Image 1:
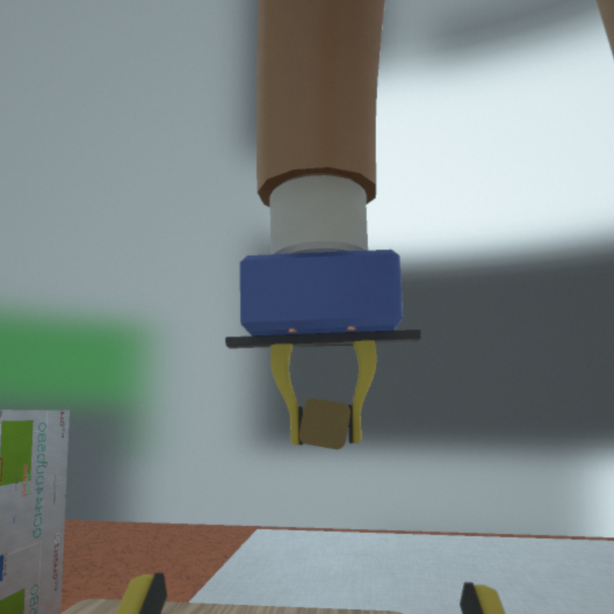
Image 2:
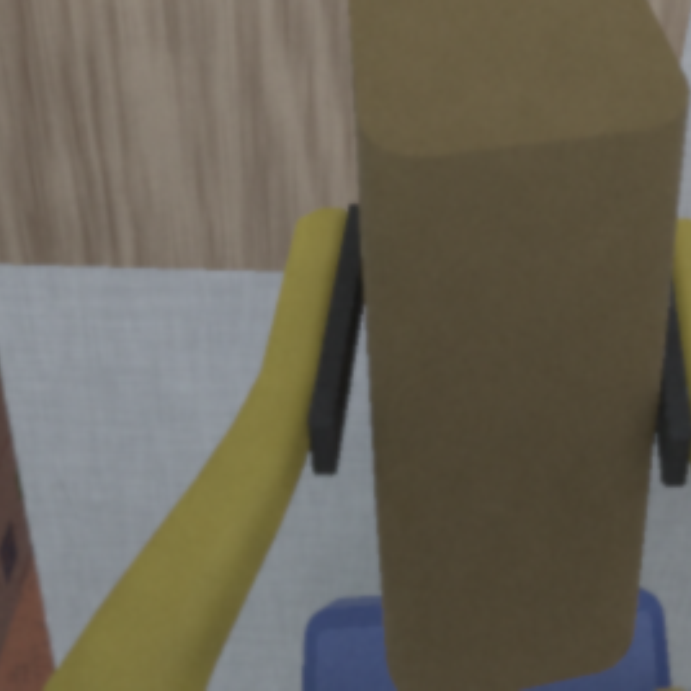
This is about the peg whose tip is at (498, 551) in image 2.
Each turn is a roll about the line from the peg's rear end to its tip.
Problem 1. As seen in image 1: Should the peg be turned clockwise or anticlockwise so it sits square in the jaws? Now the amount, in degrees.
Anticlockwise, 12°

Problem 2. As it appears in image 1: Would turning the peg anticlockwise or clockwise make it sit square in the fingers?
Anticlockwise

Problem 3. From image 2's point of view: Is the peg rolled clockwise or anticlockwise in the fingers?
Anticlockwise

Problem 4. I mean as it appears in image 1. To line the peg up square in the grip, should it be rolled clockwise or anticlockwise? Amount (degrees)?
Anticlockwise, 12°
